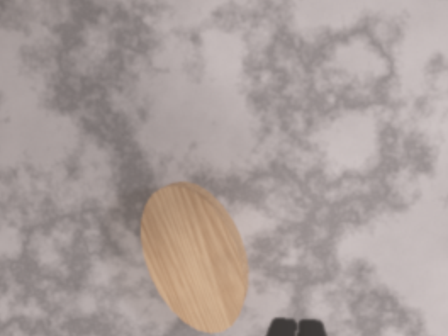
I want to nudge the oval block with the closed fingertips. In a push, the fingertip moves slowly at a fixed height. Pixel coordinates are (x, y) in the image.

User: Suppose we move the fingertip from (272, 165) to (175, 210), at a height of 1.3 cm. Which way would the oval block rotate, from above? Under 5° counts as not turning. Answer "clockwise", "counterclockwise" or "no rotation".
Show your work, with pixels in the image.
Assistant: In the image, it goes mostly left.
The center of mass is at (197, 255).
The push's line passes above the center of mass.
Pushing left, above the center of mass, turns it counterclockwise.
Answer: counterclockwise
